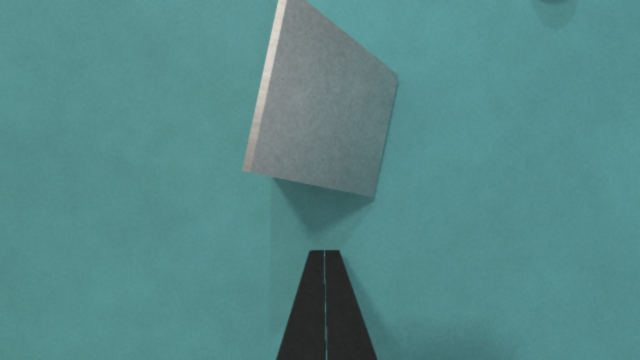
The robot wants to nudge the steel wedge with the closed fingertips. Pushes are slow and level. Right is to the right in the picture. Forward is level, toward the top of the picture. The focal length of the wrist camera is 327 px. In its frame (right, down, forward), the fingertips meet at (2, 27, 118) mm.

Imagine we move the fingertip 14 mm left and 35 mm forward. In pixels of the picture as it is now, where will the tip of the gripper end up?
(286, 158)

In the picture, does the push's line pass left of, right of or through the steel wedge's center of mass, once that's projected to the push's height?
Left of it

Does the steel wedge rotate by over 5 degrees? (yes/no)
yes

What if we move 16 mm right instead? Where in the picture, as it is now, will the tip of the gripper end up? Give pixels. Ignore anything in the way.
(368, 256)

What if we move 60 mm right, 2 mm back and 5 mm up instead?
(499, 264)

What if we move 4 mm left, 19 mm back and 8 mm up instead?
(313, 318)

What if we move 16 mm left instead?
(280, 256)
